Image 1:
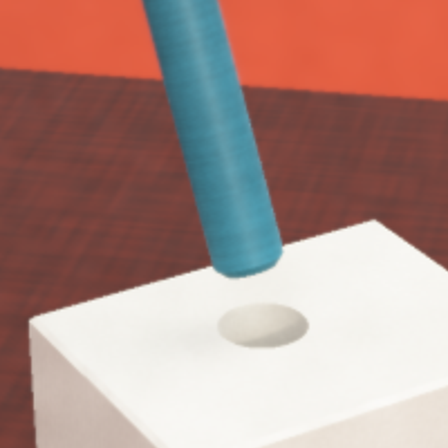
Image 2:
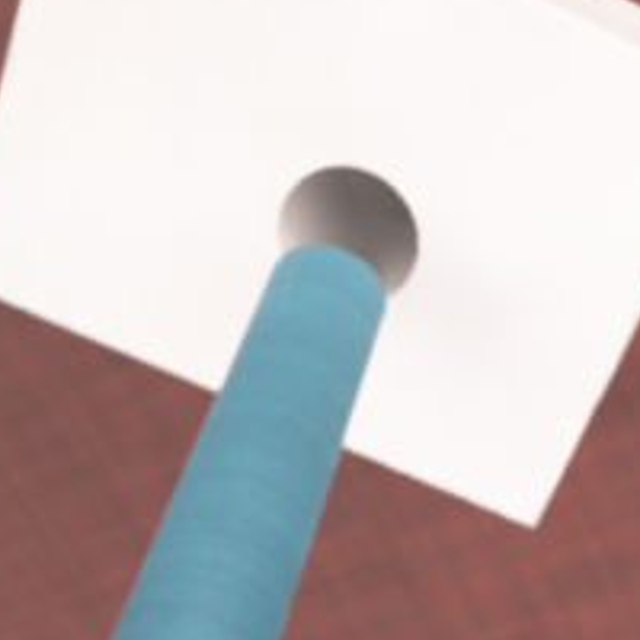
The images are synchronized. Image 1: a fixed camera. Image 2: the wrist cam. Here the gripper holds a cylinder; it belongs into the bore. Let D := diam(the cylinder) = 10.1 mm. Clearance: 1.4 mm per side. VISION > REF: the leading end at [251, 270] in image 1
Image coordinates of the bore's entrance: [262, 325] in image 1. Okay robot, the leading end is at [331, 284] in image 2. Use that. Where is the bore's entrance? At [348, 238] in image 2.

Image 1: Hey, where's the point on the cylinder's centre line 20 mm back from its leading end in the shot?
[214, 132]

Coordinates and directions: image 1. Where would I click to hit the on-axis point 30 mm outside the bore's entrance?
[260, 131]

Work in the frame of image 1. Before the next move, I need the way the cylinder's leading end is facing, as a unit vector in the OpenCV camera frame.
[0.25, 0.95, 0.18]

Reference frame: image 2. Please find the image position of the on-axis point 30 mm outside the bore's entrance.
[267, 348]

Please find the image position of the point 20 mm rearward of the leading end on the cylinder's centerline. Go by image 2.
[271, 444]

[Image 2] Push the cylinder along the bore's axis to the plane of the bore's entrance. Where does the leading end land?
[350, 258]

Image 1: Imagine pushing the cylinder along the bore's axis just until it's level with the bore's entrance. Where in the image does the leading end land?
[252, 321]

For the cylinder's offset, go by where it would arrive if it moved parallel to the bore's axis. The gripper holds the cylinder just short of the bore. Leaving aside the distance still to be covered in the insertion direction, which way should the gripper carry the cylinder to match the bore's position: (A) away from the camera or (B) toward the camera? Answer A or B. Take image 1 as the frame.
B

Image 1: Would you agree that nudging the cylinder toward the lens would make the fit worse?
No

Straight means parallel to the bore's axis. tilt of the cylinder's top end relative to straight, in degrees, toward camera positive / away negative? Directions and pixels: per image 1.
-15°

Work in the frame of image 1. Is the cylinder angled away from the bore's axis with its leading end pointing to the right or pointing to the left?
right

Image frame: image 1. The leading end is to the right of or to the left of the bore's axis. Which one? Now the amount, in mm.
1.5 mm left

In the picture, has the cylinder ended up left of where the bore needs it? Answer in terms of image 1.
Yes

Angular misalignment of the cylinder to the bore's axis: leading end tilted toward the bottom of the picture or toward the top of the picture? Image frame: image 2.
up

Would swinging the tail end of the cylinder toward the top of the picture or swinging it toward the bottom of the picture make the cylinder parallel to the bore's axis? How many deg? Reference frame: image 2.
20° up
